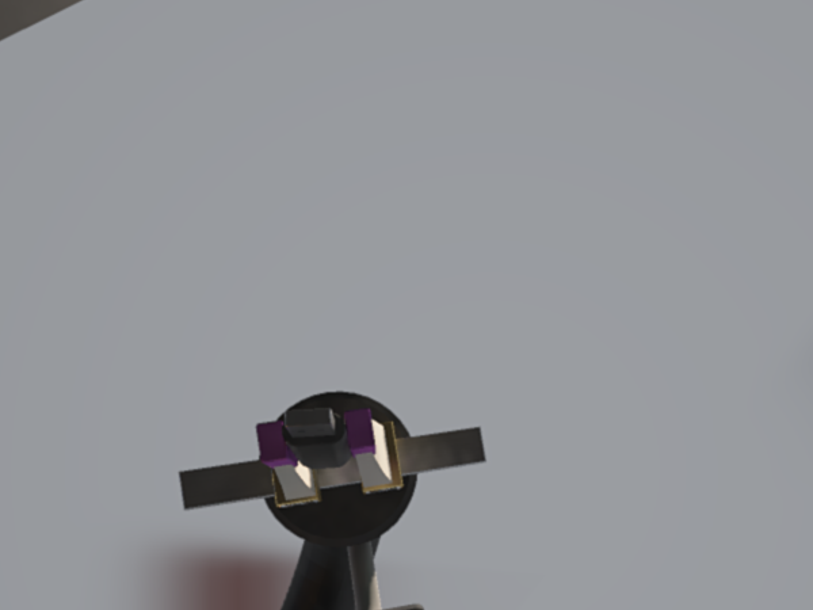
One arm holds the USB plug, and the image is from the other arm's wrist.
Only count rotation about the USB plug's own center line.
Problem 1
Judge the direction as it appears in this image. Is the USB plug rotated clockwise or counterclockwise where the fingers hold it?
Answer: Clockwise
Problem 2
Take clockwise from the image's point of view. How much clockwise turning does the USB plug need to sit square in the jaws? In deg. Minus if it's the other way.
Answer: -5
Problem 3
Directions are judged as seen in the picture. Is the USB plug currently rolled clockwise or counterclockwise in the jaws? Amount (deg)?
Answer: Clockwise, 5°
